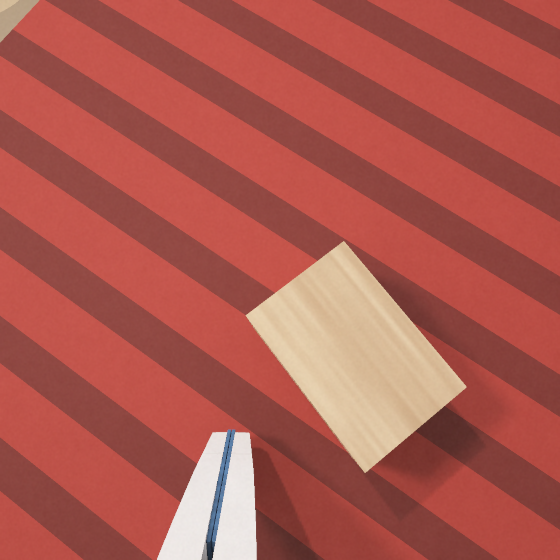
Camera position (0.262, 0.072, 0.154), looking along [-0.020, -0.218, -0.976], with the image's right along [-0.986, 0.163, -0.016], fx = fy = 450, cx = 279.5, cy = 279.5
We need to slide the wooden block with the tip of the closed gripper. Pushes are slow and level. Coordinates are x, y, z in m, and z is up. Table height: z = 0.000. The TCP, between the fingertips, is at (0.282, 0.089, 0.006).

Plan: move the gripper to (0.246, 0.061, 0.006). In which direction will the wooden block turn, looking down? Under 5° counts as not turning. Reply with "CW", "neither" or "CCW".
CW

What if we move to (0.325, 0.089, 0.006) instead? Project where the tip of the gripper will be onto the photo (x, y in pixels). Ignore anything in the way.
(93, 468)
